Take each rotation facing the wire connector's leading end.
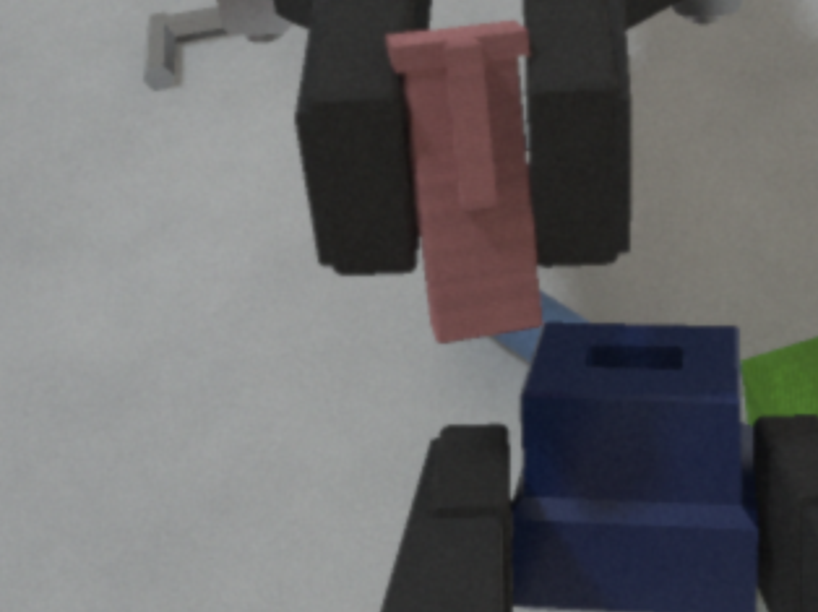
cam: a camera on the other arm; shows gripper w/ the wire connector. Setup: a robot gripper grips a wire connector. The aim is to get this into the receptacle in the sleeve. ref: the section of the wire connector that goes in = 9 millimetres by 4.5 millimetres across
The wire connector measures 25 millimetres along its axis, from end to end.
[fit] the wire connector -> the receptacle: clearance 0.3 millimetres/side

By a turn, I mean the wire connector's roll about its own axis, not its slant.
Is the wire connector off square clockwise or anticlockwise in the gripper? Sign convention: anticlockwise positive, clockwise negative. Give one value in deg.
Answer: -12

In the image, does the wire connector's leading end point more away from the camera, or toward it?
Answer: Away
